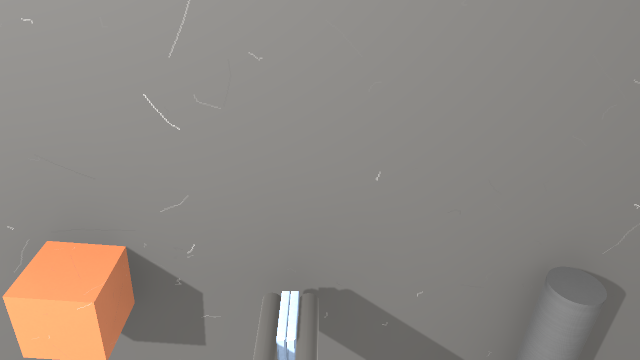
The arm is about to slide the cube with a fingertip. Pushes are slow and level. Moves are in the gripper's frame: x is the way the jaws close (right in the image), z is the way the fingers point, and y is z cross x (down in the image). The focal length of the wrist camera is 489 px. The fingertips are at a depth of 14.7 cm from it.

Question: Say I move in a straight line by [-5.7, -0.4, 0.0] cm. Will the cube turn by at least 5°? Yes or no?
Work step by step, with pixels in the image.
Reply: The push goes from [291, 309] to [100, 297].
In the image, it goes mostly left.
The center of mass is at [76, 300]. Projected to the push's height, it's at [78, 296].
The push's line passes through the center of mass.
Pushing left, through the center of mass, slides it with almost no turn.
Answer: No

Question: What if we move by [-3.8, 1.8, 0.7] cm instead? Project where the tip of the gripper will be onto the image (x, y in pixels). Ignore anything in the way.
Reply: [178, 333]
